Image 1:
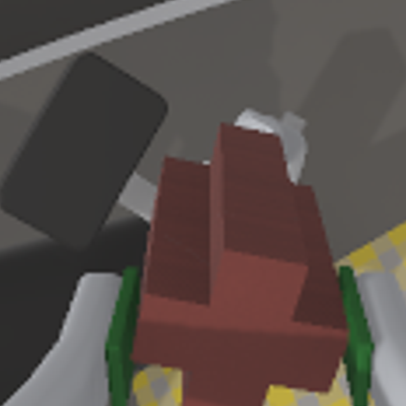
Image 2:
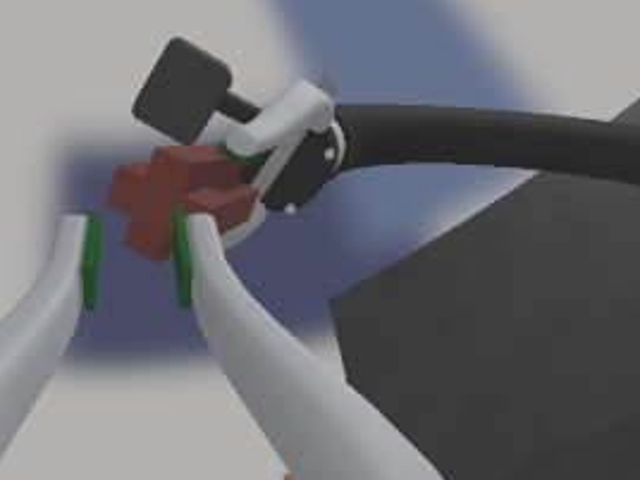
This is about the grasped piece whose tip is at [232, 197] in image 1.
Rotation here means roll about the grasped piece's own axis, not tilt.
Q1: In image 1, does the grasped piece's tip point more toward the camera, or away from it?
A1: Away

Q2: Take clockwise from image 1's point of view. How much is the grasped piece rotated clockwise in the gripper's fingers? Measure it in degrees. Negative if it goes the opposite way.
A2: 14
